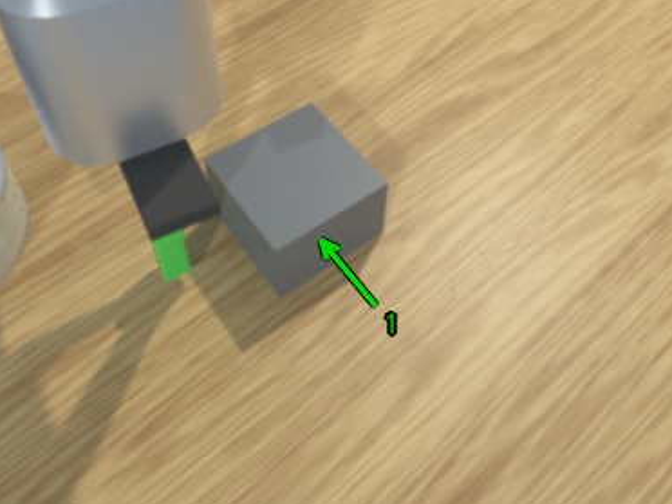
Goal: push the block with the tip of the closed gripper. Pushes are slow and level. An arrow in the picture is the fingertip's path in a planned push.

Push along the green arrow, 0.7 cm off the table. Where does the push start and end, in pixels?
From (374, 304) to (322, 241)

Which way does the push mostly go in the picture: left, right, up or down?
up

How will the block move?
It slides along with almost no turn.
